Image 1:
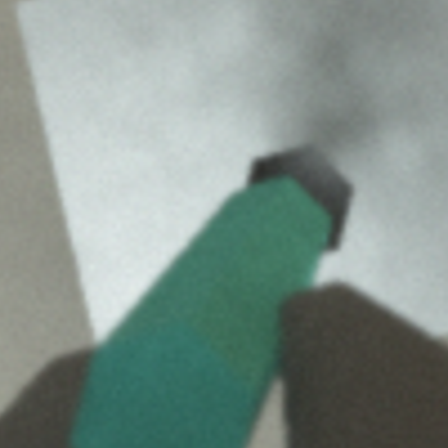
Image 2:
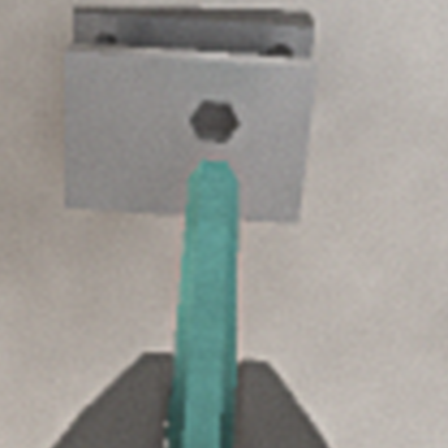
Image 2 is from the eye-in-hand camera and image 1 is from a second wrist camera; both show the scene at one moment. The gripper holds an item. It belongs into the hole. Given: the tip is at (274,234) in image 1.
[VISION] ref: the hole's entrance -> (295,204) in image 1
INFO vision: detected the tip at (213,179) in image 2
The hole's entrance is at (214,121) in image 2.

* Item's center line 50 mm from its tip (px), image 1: (210,340)
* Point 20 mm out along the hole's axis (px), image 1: (278,233)
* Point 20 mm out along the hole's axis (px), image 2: (212,175)
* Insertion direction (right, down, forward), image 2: [0.09, -0.56, 0.82]
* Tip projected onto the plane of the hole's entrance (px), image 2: (215,122)
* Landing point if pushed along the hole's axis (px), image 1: (293,204)
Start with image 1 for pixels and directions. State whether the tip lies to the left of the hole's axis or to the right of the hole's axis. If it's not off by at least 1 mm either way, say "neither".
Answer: neither
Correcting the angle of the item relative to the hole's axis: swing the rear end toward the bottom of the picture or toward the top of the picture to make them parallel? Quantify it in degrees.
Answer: 0°
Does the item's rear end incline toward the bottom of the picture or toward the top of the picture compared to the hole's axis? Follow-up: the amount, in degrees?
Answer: 0°
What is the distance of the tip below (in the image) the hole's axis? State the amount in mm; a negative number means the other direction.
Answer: 0
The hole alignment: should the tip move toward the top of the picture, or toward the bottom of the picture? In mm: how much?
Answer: 0 mm
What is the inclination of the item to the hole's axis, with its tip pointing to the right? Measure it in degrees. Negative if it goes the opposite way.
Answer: 0
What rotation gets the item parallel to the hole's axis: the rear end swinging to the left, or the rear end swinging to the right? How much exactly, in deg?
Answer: 0°
